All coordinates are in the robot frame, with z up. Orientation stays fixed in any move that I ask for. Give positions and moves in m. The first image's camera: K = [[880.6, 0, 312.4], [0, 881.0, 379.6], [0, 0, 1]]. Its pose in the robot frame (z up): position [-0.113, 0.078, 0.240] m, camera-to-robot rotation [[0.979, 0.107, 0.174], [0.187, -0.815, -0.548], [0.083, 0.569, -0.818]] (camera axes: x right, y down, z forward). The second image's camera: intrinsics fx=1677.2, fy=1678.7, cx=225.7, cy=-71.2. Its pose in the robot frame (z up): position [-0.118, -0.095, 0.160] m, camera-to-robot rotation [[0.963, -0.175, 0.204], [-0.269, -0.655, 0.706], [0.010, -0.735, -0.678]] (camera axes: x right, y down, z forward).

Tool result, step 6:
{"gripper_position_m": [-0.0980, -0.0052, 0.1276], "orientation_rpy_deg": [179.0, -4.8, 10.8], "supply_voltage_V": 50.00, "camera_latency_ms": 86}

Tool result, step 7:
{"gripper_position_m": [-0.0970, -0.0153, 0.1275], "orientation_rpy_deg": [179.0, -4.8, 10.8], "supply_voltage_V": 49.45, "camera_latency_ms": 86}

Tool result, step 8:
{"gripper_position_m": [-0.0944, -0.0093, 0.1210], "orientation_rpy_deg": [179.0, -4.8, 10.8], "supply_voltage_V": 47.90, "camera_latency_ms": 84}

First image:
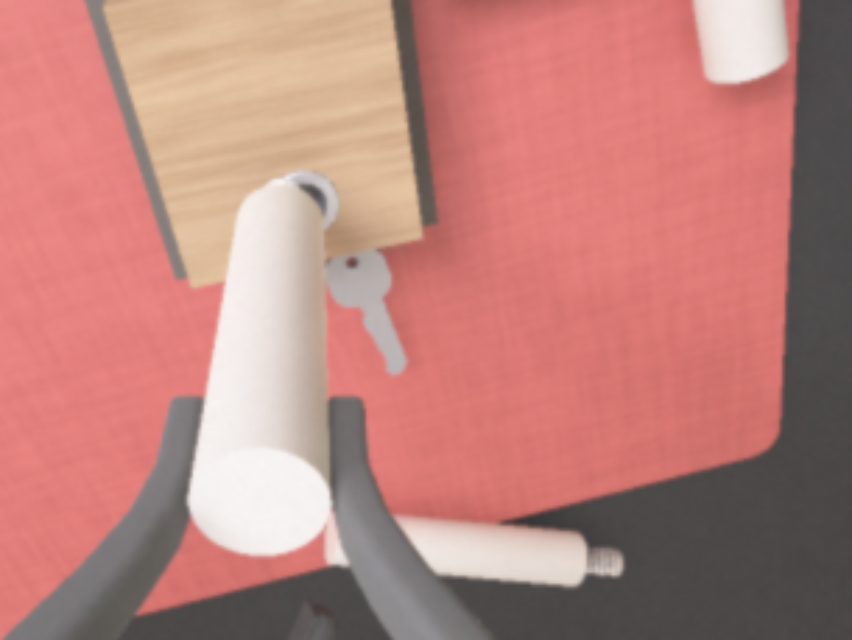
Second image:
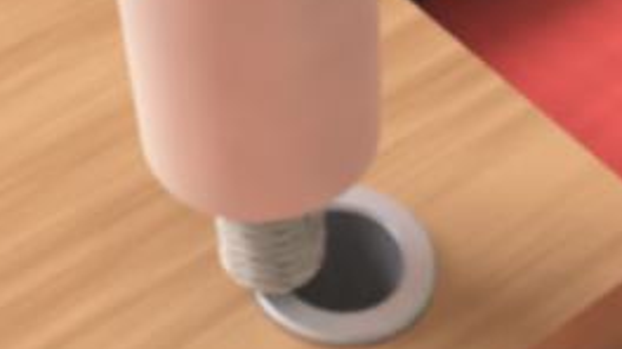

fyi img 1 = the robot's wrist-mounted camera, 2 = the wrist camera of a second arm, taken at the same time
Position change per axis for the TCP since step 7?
[0.0026, 0.0060, -0.0065]
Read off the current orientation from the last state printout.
[179.0, -4.8, 10.8]
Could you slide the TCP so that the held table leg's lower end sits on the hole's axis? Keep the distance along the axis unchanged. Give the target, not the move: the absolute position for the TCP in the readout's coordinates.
[-0.0884, -0.0113, 0.1210]
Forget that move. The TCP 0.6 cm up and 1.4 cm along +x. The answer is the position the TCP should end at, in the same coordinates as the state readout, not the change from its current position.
[-0.0804, -0.0093, 0.1270]
